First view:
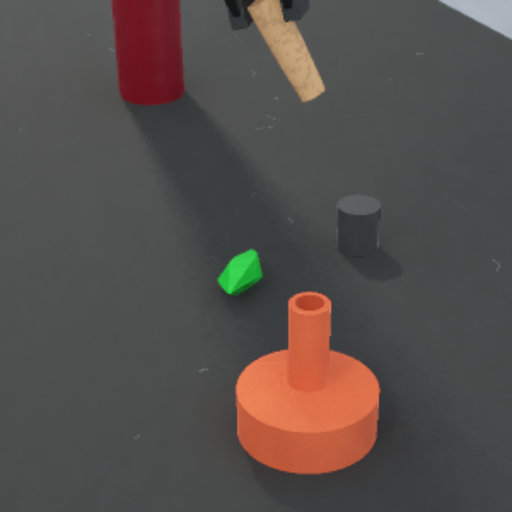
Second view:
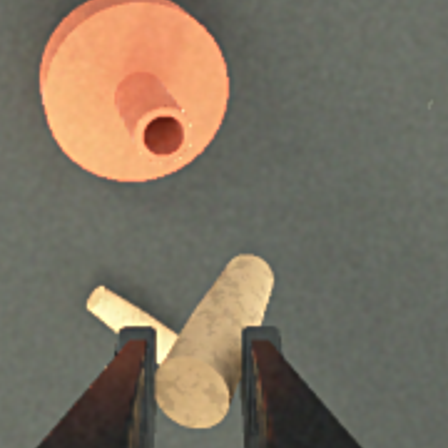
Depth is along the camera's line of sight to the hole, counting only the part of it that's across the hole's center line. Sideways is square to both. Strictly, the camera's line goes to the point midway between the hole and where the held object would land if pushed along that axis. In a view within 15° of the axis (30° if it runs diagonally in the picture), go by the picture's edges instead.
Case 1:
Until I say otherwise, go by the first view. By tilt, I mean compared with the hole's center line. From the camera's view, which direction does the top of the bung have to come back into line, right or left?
Right
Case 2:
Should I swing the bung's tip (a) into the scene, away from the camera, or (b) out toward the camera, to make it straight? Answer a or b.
a
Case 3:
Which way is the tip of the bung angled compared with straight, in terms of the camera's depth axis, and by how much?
Toward the camera, 8°
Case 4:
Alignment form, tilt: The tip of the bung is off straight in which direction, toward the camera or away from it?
The tip is off straight by 8° toward the camera.
